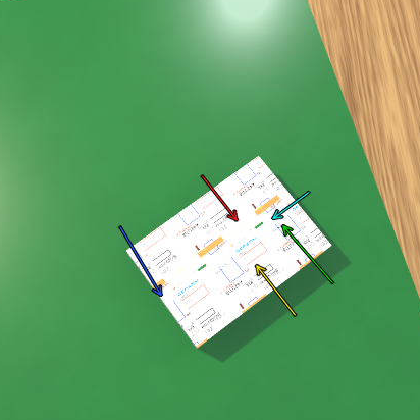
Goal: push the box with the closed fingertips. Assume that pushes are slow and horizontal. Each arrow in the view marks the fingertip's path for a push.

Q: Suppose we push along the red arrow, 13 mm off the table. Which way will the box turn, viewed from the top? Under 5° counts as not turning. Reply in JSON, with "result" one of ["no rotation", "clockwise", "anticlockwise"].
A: {"result": "clockwise"}
